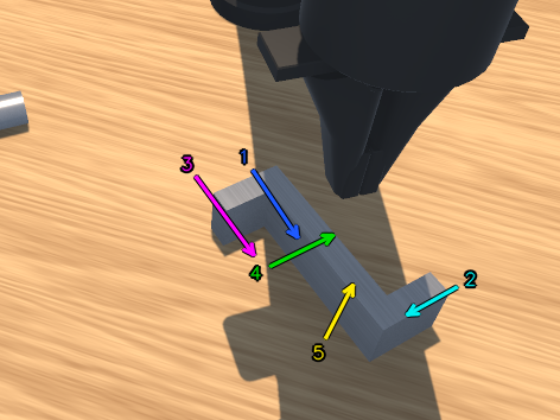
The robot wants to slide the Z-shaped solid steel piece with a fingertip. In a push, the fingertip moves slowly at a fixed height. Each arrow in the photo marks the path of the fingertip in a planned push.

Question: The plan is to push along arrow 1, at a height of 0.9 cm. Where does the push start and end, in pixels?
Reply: From (253, 171) to (297, 236)

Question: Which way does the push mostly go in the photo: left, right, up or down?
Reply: down

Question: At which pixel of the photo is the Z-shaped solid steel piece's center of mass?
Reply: (320, 257)

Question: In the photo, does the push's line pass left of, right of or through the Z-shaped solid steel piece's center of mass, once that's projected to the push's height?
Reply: Through it

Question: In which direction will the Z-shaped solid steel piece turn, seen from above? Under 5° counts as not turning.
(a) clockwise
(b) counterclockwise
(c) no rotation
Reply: c
